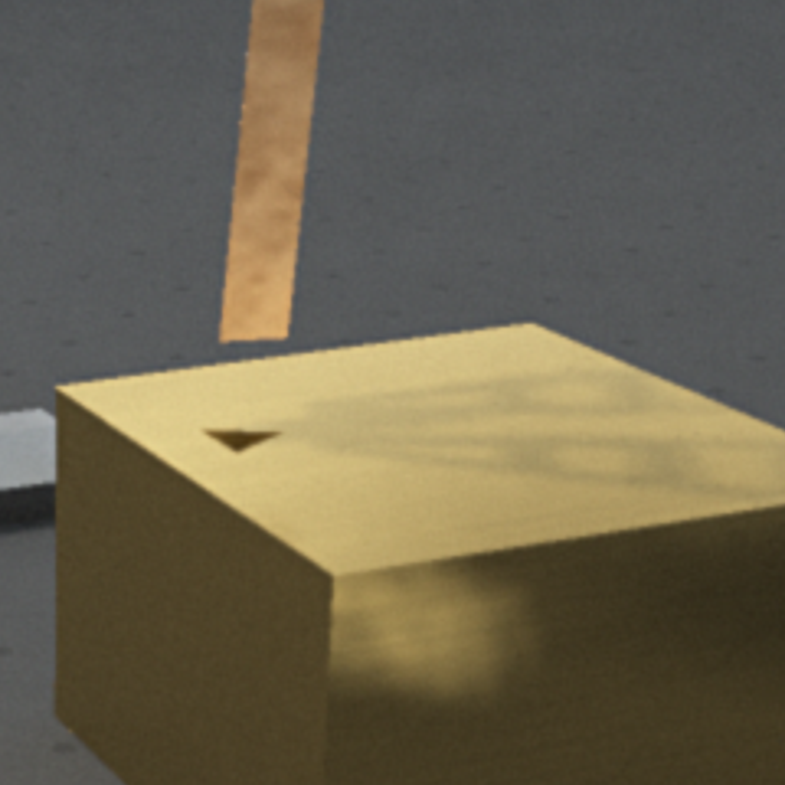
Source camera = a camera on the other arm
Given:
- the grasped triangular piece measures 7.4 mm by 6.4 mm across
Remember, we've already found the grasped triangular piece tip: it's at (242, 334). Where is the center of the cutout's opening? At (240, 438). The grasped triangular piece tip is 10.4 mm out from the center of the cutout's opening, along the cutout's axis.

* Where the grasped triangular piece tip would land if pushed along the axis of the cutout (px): (238, 437)
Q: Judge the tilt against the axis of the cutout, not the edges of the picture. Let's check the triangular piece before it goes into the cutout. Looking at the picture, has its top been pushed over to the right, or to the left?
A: Right
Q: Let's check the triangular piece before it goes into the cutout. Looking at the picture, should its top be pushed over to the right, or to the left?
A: Left
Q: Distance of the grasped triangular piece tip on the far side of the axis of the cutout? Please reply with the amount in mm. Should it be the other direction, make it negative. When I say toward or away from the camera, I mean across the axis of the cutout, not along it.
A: 0.1
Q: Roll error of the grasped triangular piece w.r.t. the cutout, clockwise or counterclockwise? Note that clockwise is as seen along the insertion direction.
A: Clockwise
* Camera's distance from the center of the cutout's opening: 24.7 cm
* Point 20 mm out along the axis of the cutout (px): (247, 236)
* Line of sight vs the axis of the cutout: 72.4°
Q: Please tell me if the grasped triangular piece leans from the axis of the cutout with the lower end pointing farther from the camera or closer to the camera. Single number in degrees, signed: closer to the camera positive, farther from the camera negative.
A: 2.8
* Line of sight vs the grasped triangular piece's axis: 77.6°
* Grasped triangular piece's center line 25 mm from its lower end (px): (269, 68)
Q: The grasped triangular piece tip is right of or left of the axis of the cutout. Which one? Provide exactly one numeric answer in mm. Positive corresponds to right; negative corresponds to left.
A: -0.1
